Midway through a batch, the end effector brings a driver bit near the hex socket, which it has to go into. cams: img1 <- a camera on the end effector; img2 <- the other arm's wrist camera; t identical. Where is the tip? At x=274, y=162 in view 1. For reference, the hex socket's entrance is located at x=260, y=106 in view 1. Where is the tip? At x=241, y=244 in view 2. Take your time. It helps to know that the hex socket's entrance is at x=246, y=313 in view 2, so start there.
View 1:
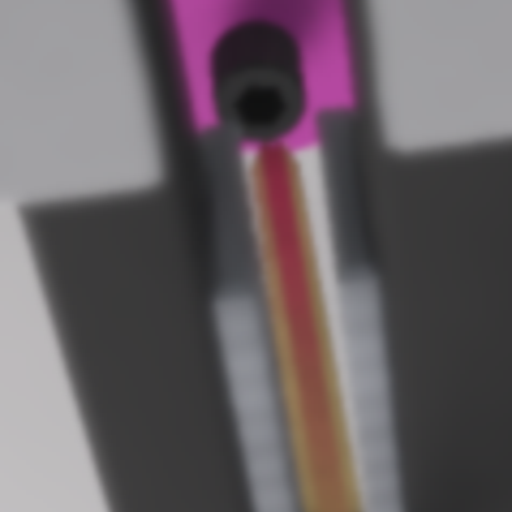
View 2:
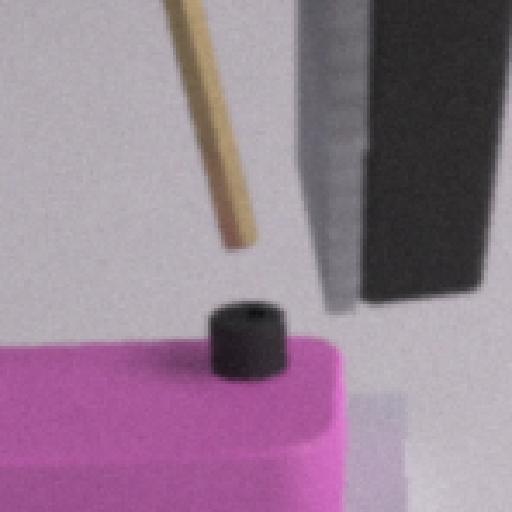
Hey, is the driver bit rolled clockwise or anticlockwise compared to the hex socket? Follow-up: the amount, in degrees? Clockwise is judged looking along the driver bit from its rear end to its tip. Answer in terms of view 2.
anticlockwise, 12 degrees

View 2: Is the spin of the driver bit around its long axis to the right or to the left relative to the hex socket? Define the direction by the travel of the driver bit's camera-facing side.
right

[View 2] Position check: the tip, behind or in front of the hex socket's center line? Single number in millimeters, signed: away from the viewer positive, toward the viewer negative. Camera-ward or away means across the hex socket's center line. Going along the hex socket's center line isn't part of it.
0.6

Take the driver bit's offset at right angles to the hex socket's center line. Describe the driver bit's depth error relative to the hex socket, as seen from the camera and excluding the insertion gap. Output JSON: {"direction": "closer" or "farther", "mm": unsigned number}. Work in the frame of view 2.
{"direction": "farther", "mm": 0.6}

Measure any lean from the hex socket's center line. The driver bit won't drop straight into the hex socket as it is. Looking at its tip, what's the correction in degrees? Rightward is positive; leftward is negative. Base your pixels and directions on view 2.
-9°

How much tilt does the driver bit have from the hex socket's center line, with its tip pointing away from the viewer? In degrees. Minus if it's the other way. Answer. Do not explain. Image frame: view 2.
-1

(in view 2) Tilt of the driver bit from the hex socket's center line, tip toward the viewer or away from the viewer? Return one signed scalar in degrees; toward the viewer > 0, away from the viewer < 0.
1
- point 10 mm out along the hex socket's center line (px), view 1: x=268, y=181
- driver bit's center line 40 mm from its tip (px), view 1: x=321, y=442
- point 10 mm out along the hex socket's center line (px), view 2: x=240, y=224
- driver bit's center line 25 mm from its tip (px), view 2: x=184, y=11
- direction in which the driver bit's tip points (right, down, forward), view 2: [0.26, 0.87, 0.42]
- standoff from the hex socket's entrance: 7.6 mm
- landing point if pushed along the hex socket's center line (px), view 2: x=246, y=311
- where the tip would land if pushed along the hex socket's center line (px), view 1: x=267, y=106

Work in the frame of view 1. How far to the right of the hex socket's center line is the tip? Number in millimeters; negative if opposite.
0.6

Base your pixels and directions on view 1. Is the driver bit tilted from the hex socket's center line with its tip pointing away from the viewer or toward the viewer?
away
